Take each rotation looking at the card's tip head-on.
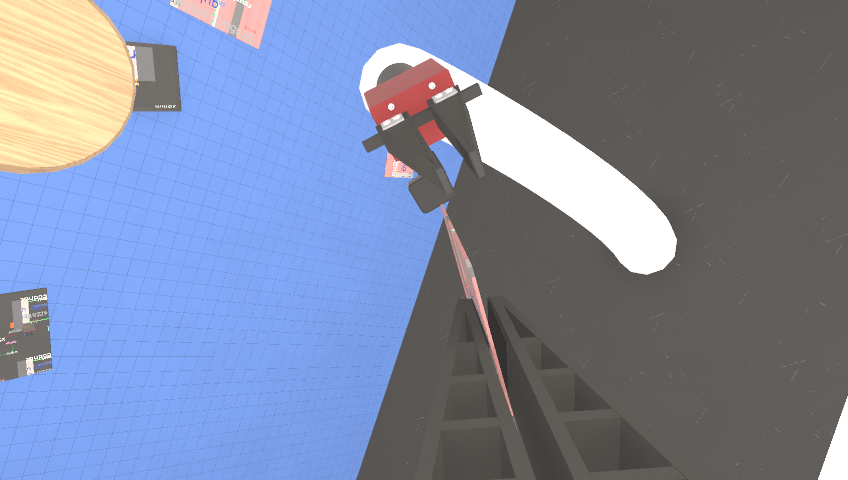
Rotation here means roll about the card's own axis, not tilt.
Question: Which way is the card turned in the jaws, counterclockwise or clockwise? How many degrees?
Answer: Clockwise, 12°
